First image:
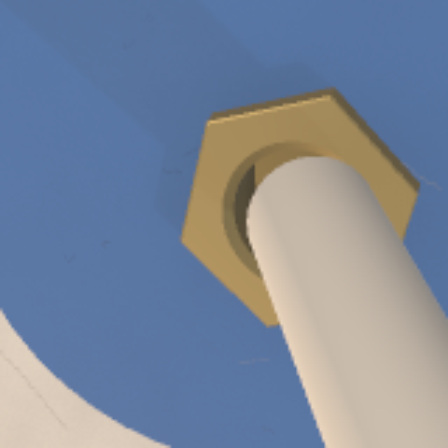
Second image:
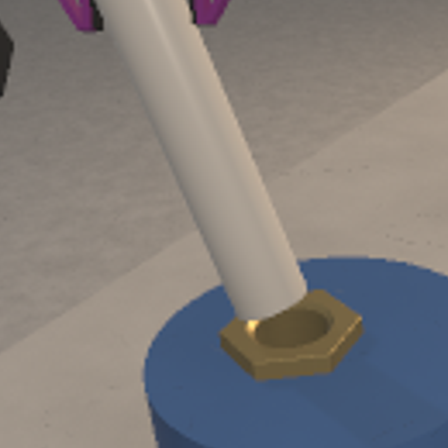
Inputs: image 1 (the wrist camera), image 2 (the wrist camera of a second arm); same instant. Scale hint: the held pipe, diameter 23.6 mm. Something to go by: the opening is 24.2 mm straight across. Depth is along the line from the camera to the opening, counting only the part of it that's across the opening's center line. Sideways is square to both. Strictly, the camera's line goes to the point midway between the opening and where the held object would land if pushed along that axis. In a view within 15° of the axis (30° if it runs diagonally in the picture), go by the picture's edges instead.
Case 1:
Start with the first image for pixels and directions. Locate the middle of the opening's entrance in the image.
(297, 218)
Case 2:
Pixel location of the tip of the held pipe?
(312, 221)
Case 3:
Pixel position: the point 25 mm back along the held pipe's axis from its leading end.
(342, 284)
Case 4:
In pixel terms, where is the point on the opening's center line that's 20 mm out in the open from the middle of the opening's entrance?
(282, 256)
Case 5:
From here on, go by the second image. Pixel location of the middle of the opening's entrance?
(290, 323)
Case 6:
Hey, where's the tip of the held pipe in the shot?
(272, 301)
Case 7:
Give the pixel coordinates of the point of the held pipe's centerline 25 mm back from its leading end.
(241, 231)
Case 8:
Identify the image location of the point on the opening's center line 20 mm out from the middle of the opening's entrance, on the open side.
(283, 268)
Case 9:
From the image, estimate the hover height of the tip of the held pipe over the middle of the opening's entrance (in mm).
9.8
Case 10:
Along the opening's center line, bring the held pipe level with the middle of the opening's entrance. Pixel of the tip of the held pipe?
(276, 328)
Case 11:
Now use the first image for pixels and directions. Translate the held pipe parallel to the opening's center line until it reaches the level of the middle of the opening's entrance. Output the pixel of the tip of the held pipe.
(318, 203)
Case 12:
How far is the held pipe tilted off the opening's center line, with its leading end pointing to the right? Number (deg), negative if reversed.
-18
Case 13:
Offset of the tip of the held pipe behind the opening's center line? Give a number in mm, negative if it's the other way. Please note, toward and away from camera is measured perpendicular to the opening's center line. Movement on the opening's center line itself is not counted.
-4.1
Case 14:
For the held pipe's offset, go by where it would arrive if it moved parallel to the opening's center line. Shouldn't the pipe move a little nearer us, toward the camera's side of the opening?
No
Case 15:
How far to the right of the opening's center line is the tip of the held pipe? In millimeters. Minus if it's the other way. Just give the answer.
2.8
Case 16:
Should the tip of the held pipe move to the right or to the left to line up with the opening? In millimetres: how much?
2.8 mm left
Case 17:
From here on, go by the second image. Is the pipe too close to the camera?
Yes.
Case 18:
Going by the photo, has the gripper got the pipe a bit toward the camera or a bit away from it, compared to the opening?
A bit toward the camera, 1.6 mm.
